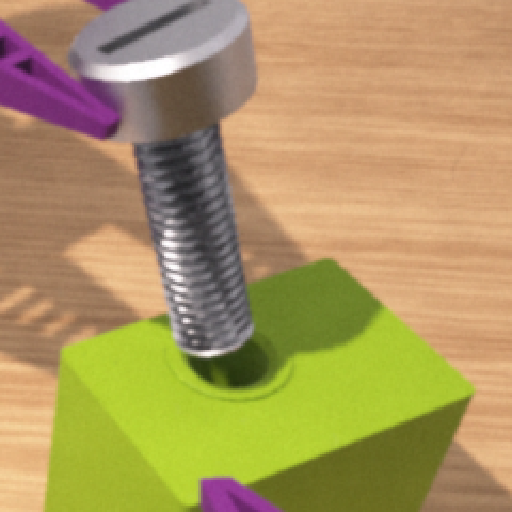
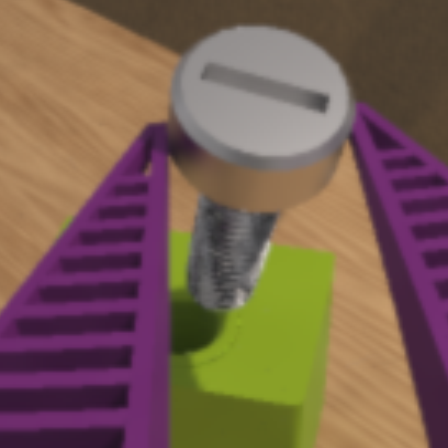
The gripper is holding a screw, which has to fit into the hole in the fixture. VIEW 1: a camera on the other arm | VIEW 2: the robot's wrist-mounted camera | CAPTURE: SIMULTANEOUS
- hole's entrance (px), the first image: (229, 353)
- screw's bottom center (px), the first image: (213, 333)
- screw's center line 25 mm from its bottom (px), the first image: (197, 250)
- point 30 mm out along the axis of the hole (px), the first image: (251, 264)
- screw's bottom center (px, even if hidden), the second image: (220, 281)
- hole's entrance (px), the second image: (182, 321)
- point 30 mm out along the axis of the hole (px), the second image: (174, 245)
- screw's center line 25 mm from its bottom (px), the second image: (231, 234)
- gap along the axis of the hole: 14.7 mm
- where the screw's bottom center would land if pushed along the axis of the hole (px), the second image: (222, 317)
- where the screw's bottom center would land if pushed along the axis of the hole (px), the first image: (203, 376)

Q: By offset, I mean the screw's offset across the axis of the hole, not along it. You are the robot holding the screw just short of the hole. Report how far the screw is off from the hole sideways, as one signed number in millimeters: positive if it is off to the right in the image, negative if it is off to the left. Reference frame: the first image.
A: -4.9 mm

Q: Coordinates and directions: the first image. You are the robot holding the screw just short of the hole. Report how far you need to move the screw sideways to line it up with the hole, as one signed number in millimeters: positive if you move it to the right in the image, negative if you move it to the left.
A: +4.9 mm

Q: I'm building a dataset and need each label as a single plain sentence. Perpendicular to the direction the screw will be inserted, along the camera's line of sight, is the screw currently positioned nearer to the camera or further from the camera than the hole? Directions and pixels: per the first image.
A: It is positioned nearer to the camera.

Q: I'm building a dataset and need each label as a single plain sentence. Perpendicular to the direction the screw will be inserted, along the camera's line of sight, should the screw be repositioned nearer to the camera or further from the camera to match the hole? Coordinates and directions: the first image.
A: It should be repositioned further from the camera.

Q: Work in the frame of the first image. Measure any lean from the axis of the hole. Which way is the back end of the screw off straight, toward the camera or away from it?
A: Away from the camera, by 2°.

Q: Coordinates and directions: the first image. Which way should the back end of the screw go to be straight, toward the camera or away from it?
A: Toward the camera, by 2°.
